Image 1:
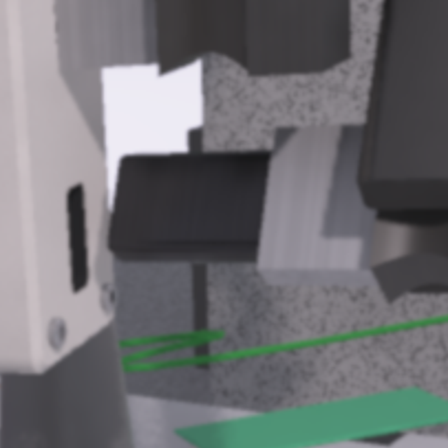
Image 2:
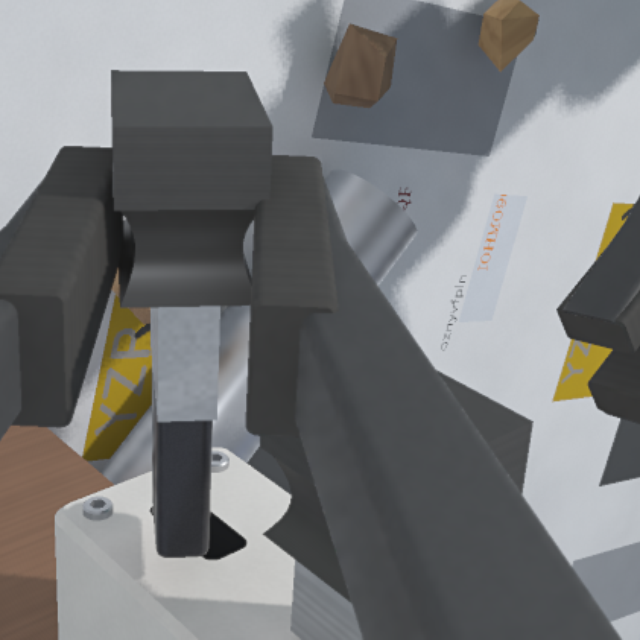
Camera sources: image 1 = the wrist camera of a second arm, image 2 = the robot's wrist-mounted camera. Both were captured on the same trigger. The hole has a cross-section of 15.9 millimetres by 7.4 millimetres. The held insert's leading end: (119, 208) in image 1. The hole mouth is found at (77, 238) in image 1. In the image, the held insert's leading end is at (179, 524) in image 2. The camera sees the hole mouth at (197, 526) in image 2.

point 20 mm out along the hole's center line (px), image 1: (211, 238)
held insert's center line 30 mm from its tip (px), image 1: (326, 205)
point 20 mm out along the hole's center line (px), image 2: (200, 403)
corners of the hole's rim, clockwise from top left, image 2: (144, 508), (186, 491), (252, 544), (210, 563)
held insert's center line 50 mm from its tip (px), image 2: (184, 176)
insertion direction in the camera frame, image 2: [-0.04, 0.92, 0.39]
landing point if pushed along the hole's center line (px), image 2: (179, 552)
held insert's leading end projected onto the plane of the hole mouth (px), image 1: (90, 208)
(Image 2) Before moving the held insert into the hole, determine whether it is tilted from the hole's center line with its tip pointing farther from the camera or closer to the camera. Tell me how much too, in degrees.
0°
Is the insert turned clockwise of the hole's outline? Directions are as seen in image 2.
Yes.
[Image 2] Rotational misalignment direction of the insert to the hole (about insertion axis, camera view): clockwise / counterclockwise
clockwise
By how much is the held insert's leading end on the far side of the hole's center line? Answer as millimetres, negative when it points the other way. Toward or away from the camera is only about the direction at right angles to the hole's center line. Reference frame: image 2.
-6.0
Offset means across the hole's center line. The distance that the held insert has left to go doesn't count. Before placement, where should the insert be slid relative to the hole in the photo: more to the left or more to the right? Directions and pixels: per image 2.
It should be slid more to the right.
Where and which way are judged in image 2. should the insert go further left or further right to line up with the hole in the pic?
further right
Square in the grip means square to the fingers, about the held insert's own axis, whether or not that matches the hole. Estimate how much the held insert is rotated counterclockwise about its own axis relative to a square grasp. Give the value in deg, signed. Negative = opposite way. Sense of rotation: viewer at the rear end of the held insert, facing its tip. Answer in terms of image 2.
8
